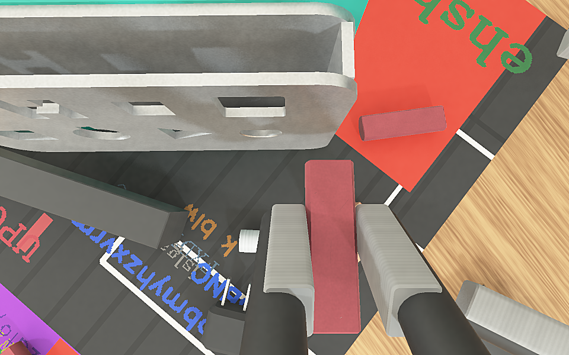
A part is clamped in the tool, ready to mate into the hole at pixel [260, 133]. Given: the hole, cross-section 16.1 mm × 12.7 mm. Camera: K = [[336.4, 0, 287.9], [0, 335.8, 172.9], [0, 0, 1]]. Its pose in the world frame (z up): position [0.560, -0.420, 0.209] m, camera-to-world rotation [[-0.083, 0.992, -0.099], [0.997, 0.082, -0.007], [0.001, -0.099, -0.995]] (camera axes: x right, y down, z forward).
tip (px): (328, 163)
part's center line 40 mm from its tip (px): (332, 294)
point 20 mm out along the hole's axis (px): (260, 183)
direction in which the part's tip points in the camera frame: [0.00, -0.97, 0.23]
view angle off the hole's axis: 77°
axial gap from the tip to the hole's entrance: 15.2 mm
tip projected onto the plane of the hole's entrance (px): (327, 117)
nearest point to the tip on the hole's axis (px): (260, 171)

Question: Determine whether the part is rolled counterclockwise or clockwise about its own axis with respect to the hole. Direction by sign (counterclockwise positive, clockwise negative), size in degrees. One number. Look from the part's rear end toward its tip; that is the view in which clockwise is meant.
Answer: 0

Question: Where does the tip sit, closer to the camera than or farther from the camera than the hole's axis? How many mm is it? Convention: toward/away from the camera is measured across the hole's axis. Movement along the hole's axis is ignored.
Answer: closer, 22.3 mm

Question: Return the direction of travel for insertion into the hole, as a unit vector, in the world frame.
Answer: [-1.00, -0.09, 0.00]

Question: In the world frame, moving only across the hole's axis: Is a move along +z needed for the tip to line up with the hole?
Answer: no

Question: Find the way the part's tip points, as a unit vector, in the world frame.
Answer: [-0.99, -0.08, -0.13]

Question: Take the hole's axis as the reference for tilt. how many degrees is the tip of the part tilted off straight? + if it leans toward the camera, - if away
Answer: -7°

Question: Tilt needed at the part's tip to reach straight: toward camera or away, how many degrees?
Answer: Toward, 7°

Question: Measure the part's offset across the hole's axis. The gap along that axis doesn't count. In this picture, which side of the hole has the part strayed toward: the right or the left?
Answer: It has strayed toward the right.

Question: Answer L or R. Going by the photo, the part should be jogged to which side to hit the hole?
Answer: L

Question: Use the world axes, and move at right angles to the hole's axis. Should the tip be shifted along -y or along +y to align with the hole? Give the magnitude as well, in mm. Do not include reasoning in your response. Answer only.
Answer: -y, 23.6 mm
